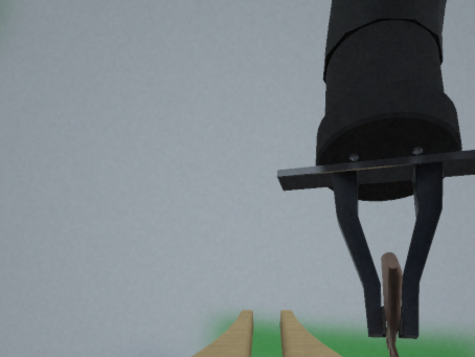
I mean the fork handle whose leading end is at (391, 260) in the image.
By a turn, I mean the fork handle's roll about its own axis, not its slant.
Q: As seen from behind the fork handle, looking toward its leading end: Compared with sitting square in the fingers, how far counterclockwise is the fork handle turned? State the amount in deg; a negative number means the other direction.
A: -15.0
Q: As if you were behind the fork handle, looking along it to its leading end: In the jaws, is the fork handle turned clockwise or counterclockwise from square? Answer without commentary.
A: clockwise
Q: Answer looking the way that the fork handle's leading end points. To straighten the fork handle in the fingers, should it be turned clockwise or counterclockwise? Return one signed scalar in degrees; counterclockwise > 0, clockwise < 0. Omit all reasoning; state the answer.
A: 15.0
